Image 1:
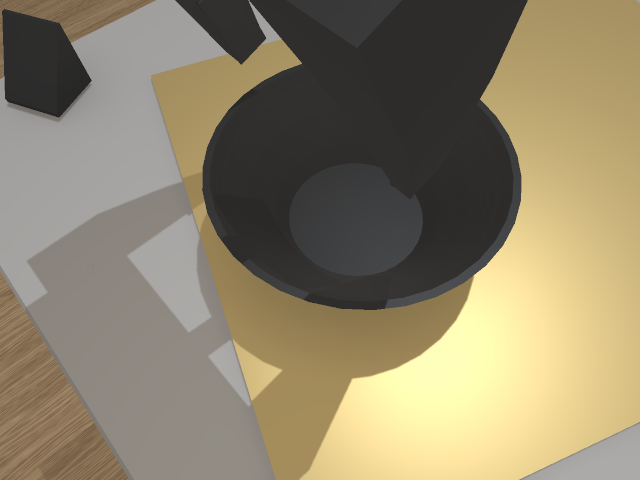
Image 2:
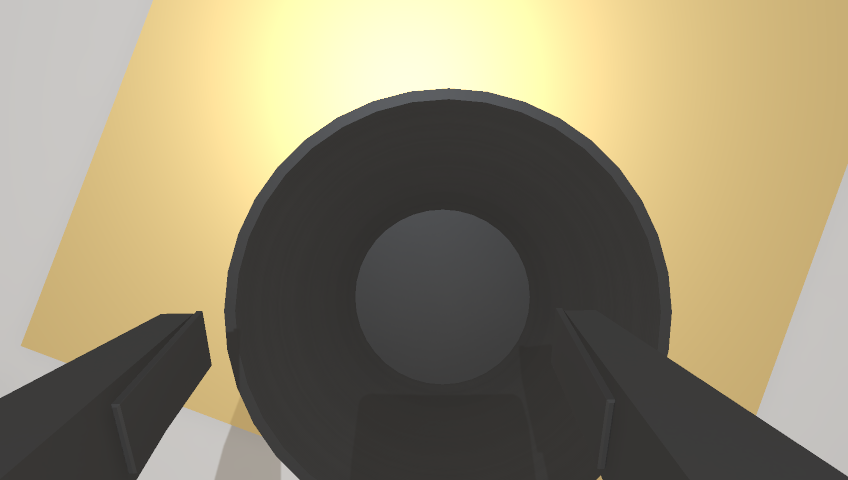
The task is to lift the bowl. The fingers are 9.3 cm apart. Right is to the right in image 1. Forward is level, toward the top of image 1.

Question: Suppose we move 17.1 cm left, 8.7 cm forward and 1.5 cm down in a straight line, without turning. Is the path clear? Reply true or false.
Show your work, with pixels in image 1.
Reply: Path of the gripper's tip: (323, 105) to (10, 15)
Height above the table: 7.1 cm to 5.6 cm
Nothing is in the way.
Answer: true
